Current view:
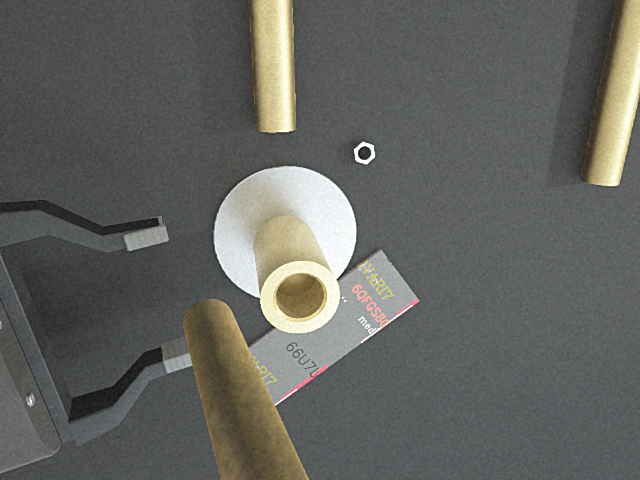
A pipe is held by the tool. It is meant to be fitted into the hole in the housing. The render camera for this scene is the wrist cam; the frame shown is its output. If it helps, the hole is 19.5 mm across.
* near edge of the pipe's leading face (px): (205, 299)
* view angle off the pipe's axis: 27°
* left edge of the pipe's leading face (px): (183, 327)
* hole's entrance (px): (300, 297)
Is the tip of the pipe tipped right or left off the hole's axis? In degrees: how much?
11° left
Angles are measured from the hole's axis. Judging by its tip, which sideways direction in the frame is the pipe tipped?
Left
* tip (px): (208, 321)
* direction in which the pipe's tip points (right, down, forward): [-0.34, -0.30, 0.89]
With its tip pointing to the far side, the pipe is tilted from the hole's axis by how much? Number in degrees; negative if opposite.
1
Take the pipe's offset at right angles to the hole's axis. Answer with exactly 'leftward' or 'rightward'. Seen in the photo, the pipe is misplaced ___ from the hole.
leftward
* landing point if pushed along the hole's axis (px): (209, 308)
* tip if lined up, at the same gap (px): (304, 310)
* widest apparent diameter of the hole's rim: 49 px
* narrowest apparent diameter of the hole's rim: 44 px
